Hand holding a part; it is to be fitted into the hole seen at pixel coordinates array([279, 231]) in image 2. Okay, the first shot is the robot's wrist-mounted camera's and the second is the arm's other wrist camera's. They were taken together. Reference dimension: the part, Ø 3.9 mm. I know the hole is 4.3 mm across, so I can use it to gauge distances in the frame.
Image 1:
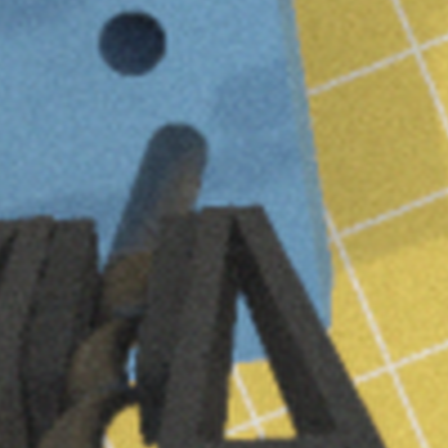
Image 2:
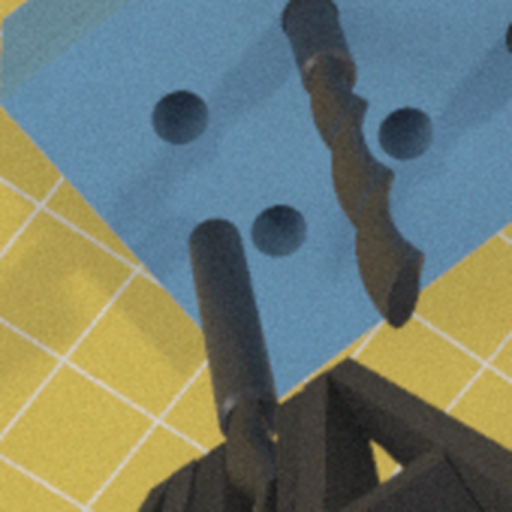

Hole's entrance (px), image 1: x=132, y=43
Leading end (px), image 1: x=178, y=151
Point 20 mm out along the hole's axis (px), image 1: x=101, y=130
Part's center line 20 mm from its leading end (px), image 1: x=142, y=264
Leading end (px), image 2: x=214, y=240
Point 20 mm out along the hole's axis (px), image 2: x=315, y=385
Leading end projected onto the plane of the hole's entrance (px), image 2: x=207, y=199
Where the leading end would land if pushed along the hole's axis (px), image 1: x=185, y=123

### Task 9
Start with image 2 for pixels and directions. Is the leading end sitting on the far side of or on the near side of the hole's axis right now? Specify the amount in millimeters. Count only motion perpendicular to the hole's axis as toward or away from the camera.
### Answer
3.9 mm to the near side

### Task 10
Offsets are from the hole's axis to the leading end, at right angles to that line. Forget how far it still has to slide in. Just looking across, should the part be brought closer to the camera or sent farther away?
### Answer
farther away

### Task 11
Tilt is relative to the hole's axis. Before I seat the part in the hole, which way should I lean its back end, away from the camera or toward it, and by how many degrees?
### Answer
Away from the camera, by 2 degrees.

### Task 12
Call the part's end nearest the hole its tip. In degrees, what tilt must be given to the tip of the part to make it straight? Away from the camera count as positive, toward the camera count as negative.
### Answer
-2°

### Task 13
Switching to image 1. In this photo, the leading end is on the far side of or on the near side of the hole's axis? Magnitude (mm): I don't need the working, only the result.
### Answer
4.0 mm to the far side

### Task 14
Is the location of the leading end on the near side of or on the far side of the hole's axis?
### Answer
Far side
